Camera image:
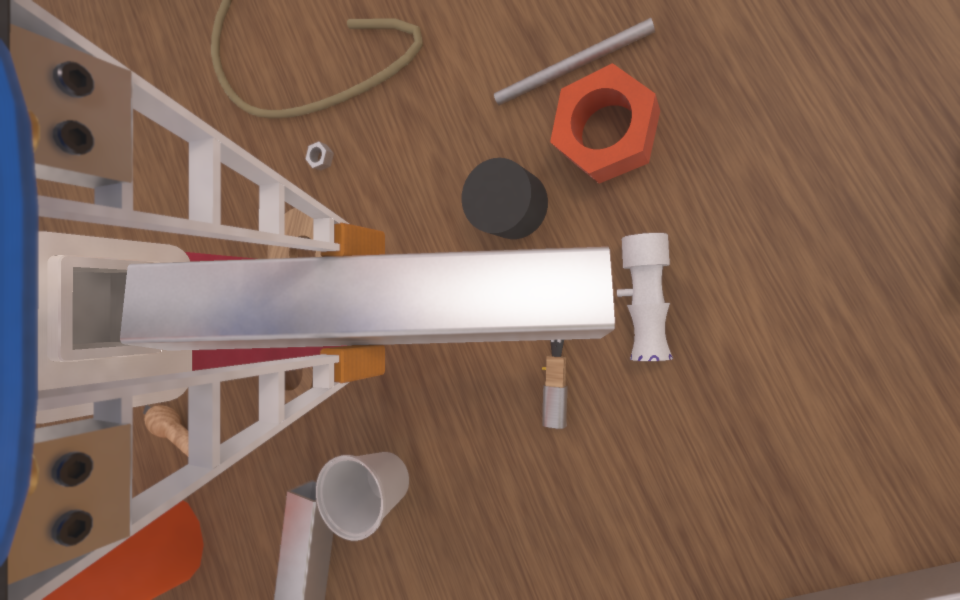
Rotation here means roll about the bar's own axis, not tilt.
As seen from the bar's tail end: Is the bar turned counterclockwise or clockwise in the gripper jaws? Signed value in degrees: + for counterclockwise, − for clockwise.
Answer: -10
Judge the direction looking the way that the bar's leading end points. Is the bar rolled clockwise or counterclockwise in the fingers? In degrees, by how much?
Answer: 10 deg clockwise
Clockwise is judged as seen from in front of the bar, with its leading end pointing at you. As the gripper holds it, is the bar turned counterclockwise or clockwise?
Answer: counterclockwise
